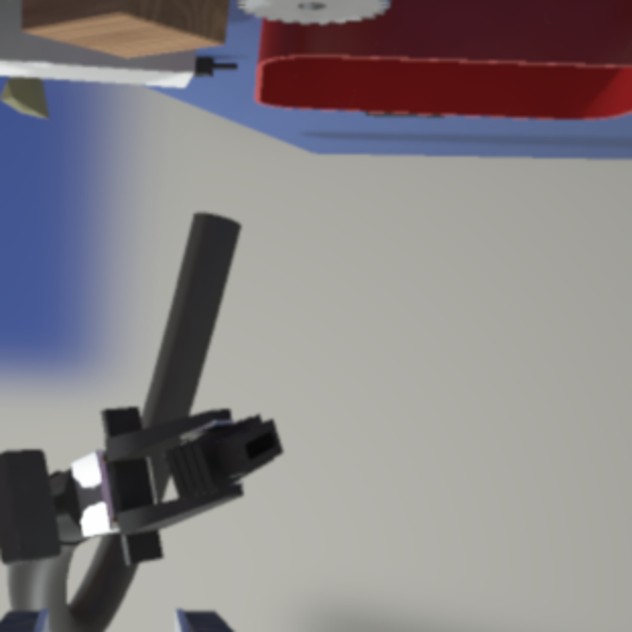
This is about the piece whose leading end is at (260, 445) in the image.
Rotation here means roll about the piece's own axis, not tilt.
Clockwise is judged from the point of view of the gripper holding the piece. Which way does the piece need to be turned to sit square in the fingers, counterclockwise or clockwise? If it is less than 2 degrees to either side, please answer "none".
Counterclockwise

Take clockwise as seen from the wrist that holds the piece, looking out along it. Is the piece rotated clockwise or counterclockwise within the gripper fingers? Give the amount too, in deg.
Clockwise, 14.5 degrees

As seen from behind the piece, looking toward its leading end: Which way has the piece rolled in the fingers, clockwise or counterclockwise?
Clockwise

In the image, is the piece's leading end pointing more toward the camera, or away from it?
Toward
